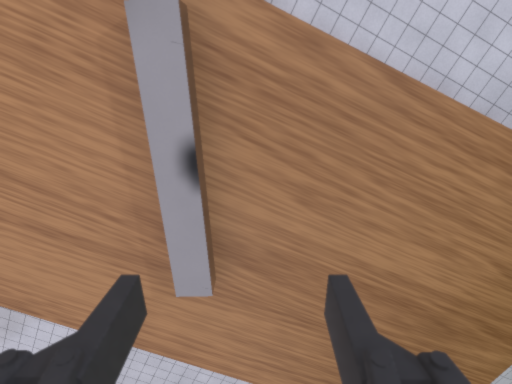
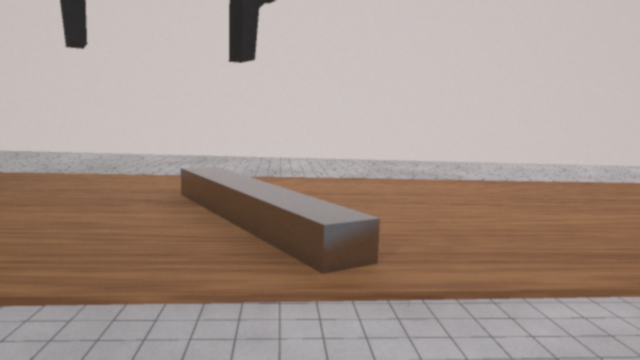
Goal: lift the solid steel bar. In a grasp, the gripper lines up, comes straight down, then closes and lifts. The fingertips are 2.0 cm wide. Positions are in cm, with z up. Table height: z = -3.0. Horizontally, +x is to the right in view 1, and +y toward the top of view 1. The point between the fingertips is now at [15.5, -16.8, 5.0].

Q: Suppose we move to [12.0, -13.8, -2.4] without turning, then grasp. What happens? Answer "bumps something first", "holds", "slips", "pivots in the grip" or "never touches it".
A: holds
